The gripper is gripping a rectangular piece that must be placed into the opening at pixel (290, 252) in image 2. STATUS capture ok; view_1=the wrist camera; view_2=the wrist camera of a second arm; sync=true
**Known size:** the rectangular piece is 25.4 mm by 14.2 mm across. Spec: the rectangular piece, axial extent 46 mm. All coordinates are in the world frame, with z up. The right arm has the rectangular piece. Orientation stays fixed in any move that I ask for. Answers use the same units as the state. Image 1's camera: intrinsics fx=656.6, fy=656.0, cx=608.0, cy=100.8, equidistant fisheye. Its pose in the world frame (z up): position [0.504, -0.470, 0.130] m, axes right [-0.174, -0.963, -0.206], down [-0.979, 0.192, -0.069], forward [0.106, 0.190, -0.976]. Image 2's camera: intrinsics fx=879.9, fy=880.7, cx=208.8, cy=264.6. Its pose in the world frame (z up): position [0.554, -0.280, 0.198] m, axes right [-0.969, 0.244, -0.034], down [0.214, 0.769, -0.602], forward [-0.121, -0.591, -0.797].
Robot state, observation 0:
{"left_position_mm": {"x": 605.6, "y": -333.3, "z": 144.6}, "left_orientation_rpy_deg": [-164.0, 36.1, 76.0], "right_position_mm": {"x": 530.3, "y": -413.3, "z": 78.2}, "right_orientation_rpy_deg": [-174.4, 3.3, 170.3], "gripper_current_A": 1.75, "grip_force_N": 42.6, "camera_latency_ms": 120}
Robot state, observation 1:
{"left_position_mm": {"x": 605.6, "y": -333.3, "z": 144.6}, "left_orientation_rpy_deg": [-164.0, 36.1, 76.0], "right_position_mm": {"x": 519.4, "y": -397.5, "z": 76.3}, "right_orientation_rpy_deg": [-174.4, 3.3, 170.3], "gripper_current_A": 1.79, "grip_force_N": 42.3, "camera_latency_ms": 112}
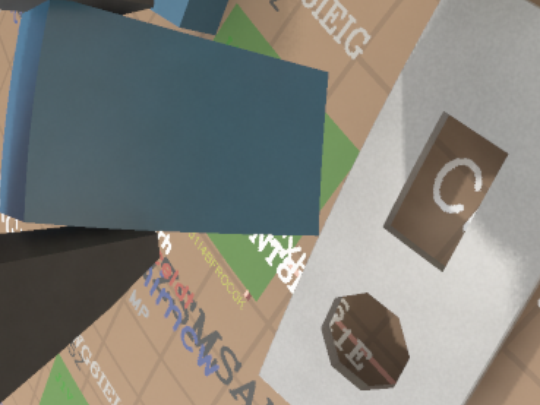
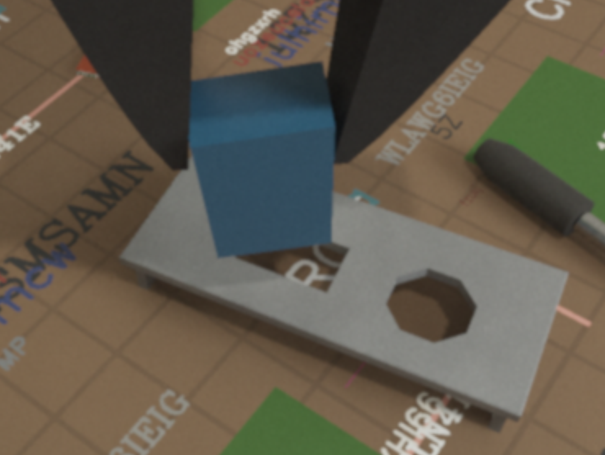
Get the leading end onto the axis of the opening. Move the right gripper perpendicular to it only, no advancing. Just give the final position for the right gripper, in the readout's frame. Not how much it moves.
{"x": 509.9, "y": -409.1, "z": 76.3}
